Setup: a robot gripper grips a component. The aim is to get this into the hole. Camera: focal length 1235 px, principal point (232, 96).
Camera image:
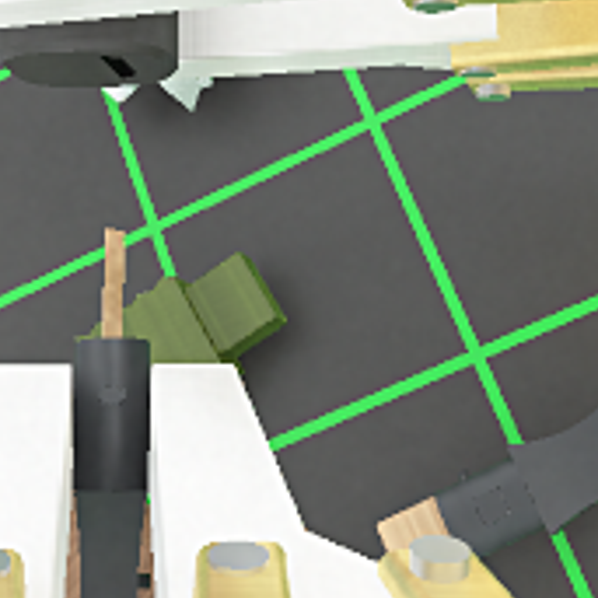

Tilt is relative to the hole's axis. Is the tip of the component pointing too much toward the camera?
No
